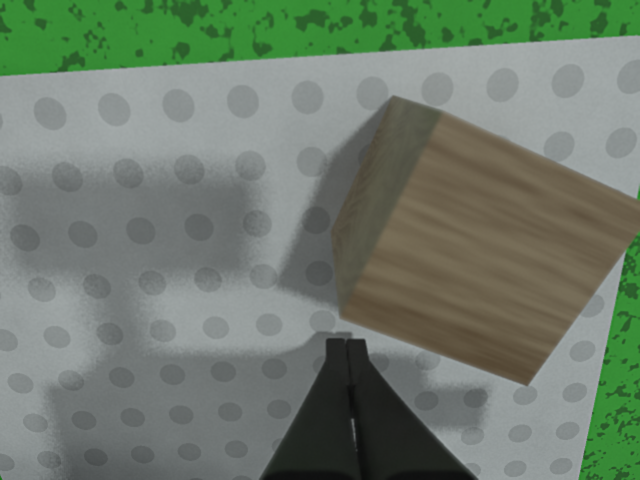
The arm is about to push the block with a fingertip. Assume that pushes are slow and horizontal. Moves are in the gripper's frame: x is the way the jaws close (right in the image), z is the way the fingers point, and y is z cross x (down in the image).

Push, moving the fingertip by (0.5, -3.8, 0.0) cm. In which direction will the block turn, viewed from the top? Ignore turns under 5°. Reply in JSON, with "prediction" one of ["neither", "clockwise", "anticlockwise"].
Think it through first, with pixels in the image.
The push goes from (345, 354) to (368, 230).
In the image, it goes mostly up.
The center of mass is at (451, 222). Projected to the push's height, it's at (434, 203).
The push's line passes left of the center of mass.
Pushing up, left of the center of mass, turns it clockwise.
Answer: {"prediction": "clockwise"}
